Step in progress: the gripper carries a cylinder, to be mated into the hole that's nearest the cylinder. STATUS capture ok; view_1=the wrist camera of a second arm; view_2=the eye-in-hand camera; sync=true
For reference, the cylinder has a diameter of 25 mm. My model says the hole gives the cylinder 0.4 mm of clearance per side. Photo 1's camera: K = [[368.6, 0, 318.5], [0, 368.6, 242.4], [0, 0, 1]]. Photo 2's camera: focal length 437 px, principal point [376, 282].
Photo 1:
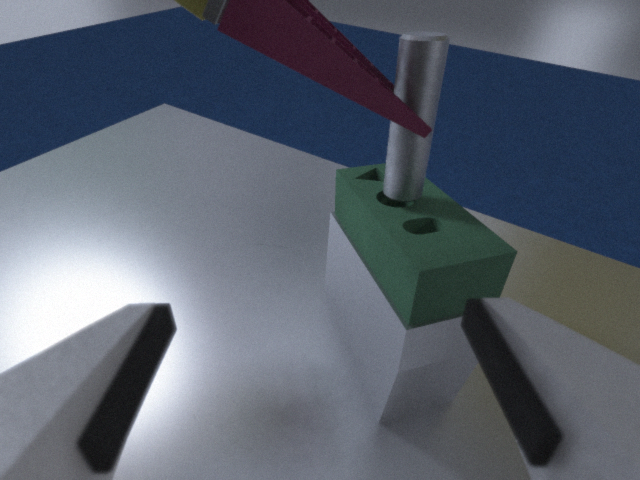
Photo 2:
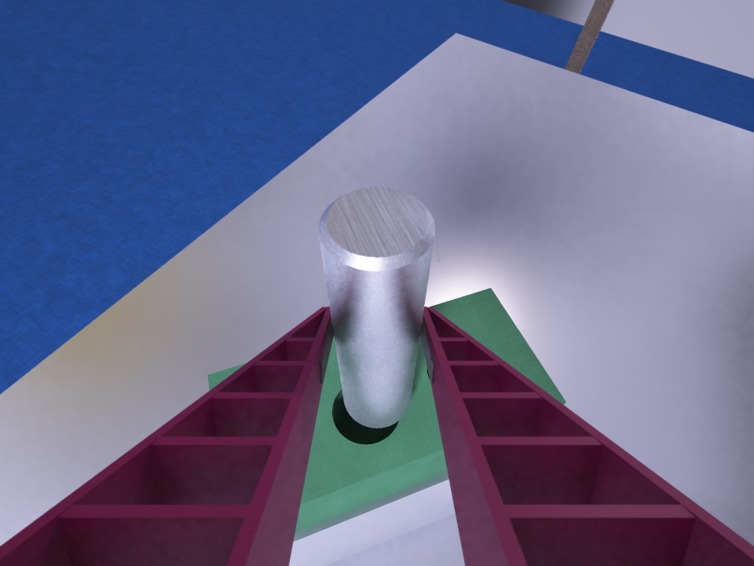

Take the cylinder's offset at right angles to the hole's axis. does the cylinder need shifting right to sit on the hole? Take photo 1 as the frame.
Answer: no
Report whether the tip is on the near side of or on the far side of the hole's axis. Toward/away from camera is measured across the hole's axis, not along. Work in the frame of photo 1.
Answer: near side
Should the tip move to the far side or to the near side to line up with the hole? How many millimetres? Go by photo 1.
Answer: far side, 3.5 mm
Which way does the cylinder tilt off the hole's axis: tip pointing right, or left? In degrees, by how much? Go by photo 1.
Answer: 0.0 degrees
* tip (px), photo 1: [402, 194]
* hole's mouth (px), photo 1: [395, 197]
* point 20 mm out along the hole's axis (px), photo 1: [399, 169]
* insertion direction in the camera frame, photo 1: [0.00, 0.82, 0.58]
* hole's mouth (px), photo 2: [366, 409]
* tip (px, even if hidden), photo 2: [377, 396]
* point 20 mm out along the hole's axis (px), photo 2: [365, 387]
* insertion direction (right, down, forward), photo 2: [0.00, 0.62, 0.79]
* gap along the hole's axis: 5.0 mm
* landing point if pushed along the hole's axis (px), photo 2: [377, 402]
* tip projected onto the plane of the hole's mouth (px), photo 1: [401, 200]
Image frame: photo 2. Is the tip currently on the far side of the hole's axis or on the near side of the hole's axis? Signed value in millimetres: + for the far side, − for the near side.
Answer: 2.9
